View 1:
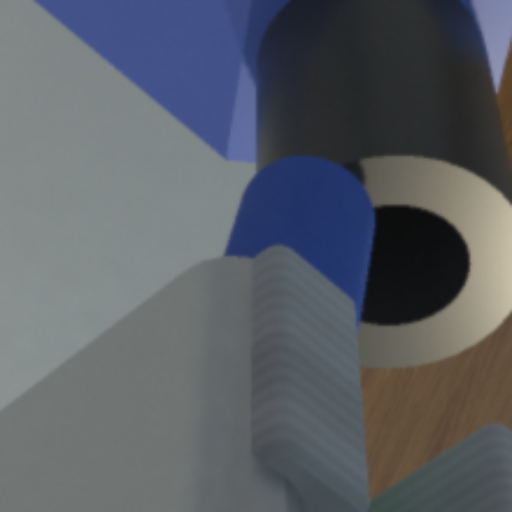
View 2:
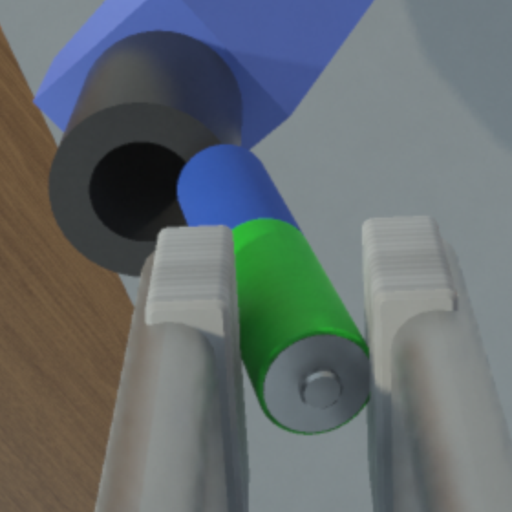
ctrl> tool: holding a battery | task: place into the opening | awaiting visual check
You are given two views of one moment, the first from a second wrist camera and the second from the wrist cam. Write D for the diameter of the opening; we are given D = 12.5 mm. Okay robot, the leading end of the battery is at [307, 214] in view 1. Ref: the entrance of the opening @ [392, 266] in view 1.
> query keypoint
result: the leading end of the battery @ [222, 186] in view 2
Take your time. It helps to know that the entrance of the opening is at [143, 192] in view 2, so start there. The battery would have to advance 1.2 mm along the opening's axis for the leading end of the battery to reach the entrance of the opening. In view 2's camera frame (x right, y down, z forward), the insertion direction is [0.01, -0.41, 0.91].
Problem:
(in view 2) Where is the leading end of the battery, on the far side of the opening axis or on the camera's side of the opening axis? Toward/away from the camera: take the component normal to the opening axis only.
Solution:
Camera's side
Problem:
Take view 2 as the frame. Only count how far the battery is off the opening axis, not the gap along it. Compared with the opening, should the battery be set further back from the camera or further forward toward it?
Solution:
Further back
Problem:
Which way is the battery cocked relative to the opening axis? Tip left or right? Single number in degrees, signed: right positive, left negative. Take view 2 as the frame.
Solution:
-12
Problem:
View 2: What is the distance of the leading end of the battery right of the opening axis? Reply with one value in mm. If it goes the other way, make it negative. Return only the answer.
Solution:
9
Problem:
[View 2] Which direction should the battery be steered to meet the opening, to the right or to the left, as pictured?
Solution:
It should be steered to the left.
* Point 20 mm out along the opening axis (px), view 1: [411, 450]
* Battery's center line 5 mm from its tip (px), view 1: [300, 246]
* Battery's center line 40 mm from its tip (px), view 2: [307, 360]
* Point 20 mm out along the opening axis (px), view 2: [126, 269]
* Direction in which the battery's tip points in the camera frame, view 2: [-0.21, -0.40, 0.89]
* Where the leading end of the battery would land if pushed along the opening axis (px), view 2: [222, 182]
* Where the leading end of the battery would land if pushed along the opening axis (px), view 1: [307, 205]
